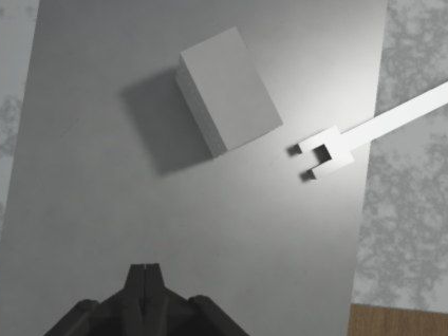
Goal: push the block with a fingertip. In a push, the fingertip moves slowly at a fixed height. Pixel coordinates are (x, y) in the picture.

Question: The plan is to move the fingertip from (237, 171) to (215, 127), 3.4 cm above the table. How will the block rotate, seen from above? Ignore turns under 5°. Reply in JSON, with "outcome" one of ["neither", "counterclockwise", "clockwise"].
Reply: {"outcome": "clockwise"}
